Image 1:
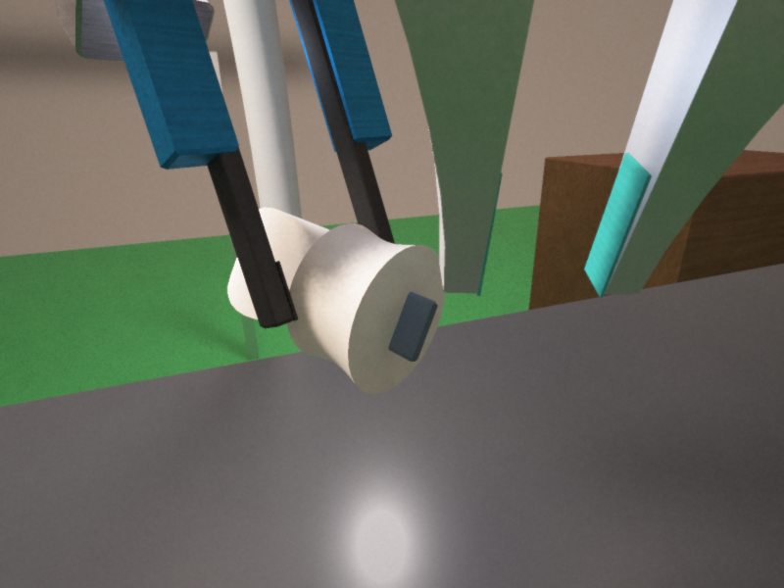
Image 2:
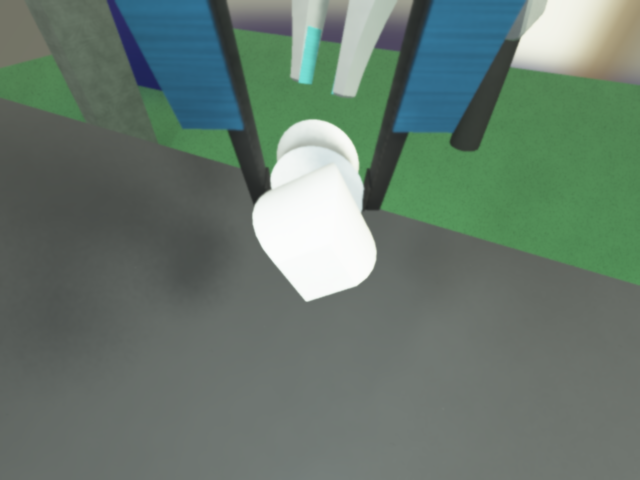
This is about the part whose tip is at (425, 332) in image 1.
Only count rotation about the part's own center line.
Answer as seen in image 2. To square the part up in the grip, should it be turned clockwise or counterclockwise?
Clockwise

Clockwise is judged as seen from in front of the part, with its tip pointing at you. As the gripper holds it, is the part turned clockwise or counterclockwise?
Clockwise

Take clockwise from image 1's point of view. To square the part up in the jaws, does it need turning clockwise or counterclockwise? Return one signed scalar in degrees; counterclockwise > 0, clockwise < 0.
27
